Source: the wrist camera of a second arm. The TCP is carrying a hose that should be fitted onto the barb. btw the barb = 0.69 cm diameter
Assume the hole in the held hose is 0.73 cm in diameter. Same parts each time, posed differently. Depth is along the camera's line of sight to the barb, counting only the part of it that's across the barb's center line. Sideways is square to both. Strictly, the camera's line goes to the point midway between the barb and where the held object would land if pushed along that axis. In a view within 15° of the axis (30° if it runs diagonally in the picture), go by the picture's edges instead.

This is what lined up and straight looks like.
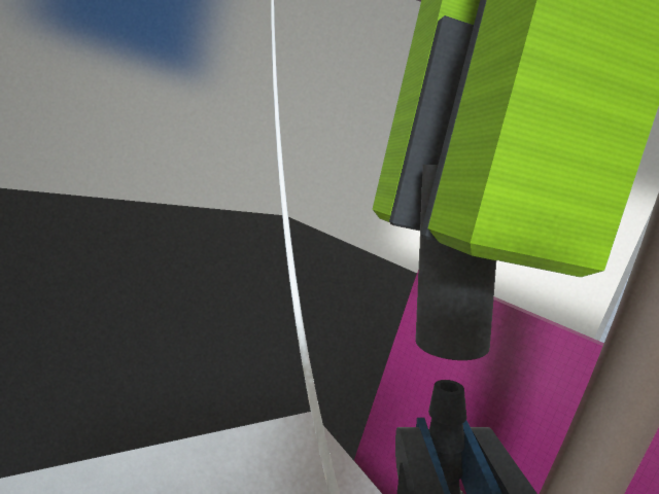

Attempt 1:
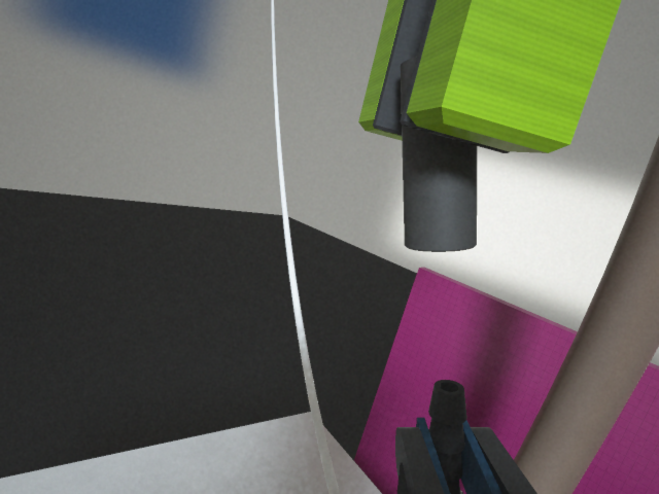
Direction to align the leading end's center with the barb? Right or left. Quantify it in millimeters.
Right, 3.0 mm
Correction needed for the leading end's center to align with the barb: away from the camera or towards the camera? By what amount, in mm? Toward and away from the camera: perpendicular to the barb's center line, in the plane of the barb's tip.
Towards, 4.1 mm
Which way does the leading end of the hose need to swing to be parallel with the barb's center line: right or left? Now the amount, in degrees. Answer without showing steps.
Left, 3.3°
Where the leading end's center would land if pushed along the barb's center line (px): (433, 374)

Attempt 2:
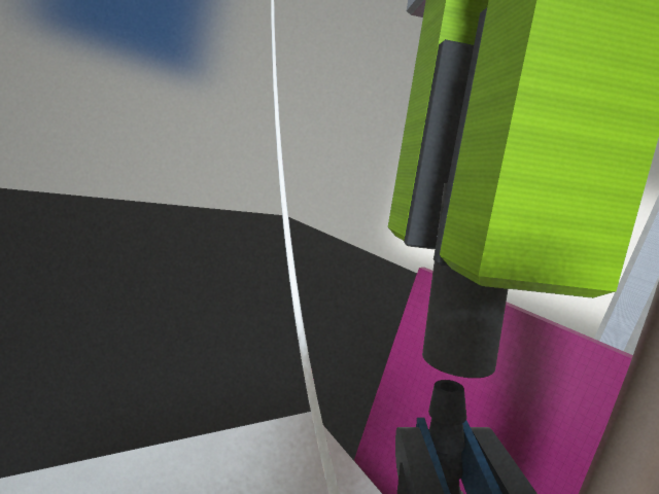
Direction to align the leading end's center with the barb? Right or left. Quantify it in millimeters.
Left, 1.2 mm
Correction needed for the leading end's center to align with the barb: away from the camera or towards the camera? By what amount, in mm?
Towards, 0.6 mm
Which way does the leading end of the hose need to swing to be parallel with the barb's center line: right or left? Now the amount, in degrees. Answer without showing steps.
Right, 4.0°
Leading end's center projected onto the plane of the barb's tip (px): (456, 386)

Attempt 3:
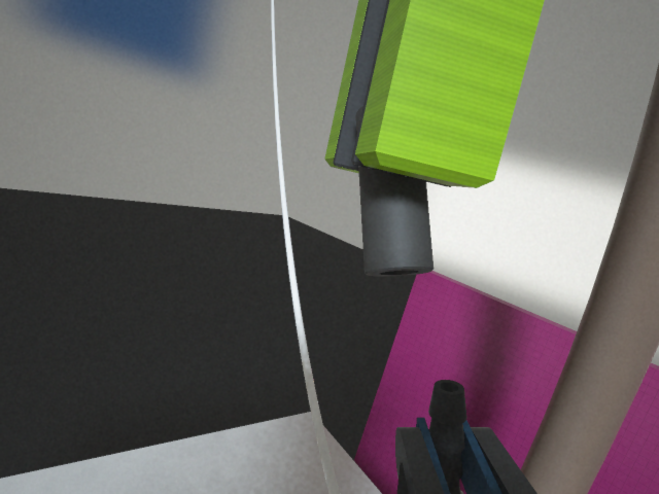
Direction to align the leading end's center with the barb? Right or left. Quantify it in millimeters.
Right, 10.0 mm
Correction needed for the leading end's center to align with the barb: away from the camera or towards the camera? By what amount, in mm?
Towards, 2.5 mm
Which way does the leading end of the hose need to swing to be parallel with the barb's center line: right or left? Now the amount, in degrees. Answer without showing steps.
Left, 7.1°
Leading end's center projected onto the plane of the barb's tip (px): (395, 373)

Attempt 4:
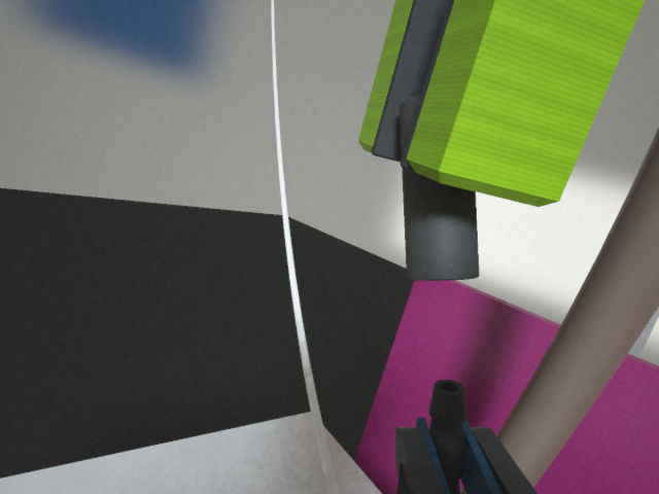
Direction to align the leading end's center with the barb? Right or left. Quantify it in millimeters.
Right, 2.3 mm
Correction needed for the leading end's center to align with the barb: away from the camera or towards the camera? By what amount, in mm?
Towards, 2.6 mm
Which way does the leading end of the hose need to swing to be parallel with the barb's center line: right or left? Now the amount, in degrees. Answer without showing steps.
Left, 5.5°
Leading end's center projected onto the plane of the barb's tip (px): (436, 378)

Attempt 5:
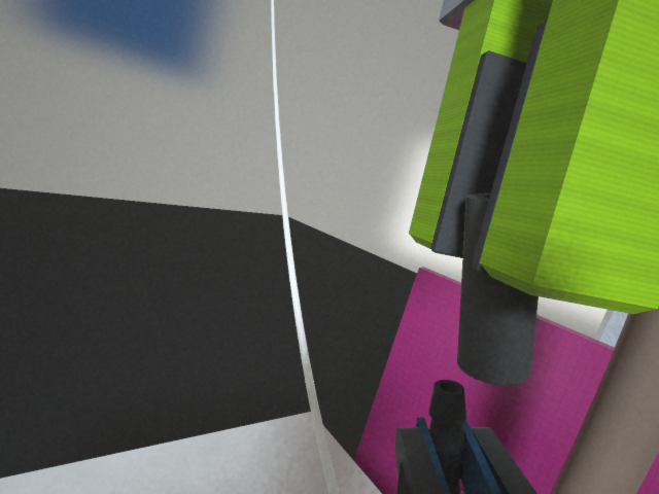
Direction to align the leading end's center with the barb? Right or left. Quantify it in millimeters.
Left, 7.4 mm
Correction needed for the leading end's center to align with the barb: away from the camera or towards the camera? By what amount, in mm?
Towards, 4.8 mm
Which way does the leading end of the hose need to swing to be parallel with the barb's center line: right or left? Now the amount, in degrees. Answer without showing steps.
Left, 0.3°
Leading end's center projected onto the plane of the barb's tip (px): (491, 381)

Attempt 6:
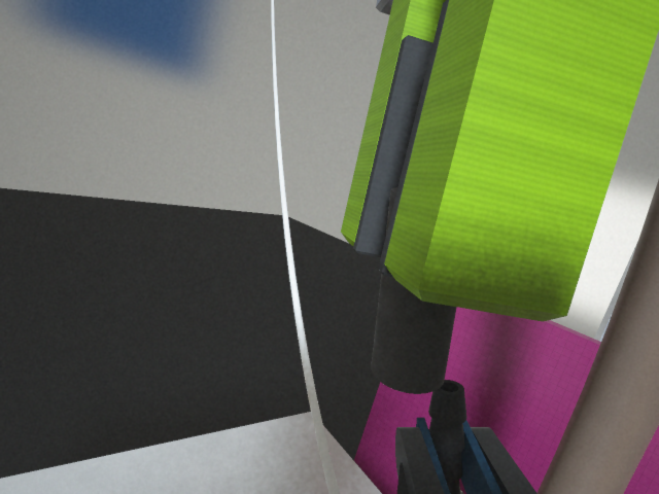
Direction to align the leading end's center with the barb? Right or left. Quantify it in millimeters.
Right, 7.5 mm
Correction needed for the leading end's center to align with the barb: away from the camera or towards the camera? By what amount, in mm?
Away, 4.3 mm
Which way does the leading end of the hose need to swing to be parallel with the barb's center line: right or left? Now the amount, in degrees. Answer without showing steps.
Right, 5.2°
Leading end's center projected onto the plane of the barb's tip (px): (406, 393)

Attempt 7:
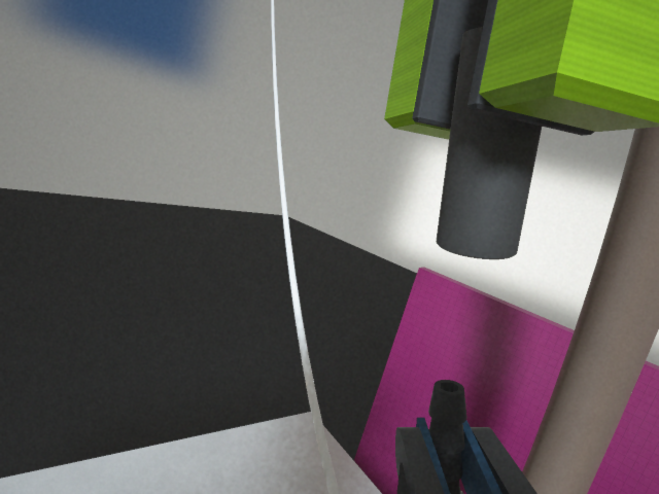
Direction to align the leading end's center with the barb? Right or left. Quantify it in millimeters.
Left, 2.8 mm
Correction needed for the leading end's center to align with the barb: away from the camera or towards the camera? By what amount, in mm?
Away, 1.7 mm
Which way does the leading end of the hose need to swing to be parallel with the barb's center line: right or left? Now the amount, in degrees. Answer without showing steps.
Right, 4.7°
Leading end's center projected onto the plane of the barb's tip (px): (465, 394)
